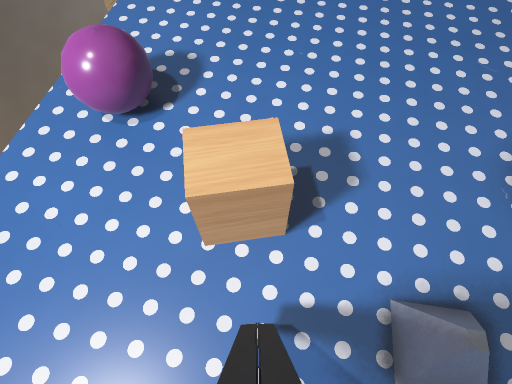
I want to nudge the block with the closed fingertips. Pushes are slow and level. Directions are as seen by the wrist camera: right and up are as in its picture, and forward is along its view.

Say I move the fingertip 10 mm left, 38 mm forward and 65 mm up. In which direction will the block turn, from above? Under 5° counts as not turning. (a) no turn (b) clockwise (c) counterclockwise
a

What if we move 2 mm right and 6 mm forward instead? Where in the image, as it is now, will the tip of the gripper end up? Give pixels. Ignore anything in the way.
(260, 327)

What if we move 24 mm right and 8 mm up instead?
(308, 317)

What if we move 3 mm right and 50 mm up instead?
(264, 229)

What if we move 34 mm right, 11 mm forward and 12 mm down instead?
(322, 348)

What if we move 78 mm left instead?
(94, 334)

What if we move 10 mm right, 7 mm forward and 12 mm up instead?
(276, 303)
